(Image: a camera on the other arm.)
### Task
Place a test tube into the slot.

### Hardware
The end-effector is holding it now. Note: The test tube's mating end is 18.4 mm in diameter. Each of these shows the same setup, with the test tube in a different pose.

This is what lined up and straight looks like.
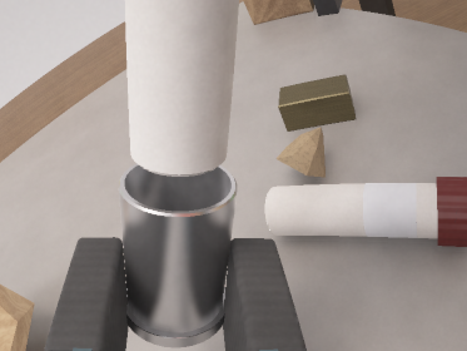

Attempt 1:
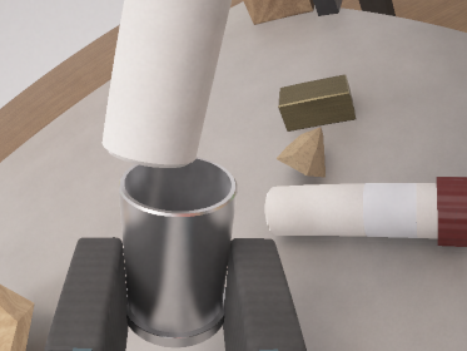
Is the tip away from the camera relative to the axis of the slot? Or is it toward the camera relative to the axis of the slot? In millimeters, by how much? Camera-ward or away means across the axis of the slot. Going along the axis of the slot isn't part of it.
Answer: 1.0 mm away
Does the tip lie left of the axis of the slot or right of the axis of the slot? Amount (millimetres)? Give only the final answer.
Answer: 5.8 mm left

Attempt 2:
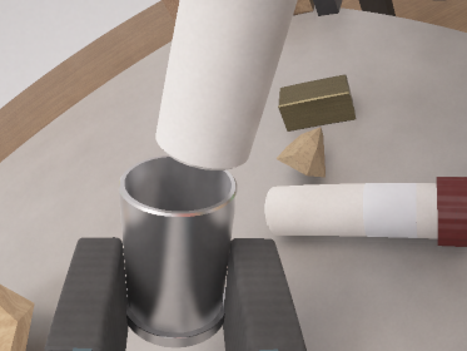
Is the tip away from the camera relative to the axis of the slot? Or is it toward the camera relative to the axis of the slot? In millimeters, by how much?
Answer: 1.4 mm away
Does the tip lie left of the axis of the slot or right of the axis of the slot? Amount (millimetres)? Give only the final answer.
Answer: 4.5 mm right

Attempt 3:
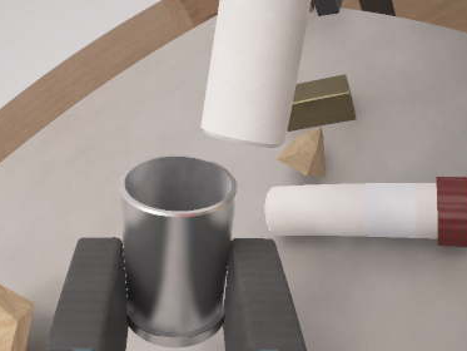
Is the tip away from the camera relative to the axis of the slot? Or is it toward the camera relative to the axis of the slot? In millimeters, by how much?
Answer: 12.2 mm away
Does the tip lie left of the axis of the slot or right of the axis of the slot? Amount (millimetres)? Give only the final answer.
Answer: 12.6 mm right

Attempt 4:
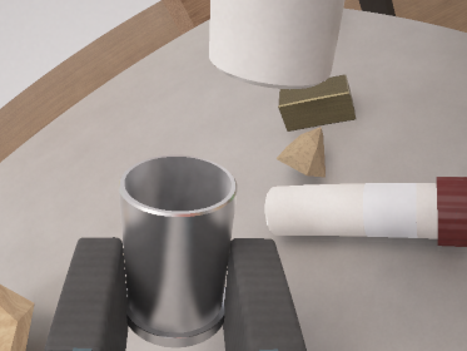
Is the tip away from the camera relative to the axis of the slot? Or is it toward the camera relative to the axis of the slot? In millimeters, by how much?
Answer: 8.7 mm toward
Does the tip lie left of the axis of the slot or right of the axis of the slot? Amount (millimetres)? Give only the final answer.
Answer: 14.2 mm right

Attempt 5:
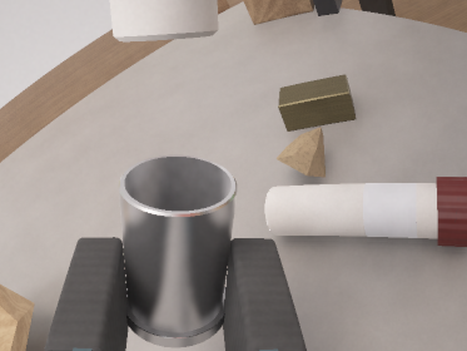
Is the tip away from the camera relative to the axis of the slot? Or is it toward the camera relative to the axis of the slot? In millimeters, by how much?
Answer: 3.8 mm away
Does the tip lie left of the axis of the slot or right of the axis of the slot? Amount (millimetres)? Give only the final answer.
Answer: 2.6 mm left
